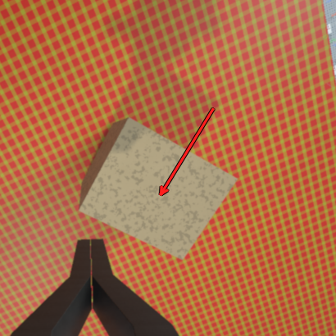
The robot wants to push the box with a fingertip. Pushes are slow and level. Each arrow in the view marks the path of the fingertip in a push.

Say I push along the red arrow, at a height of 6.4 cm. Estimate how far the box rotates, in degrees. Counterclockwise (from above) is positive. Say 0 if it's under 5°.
-20
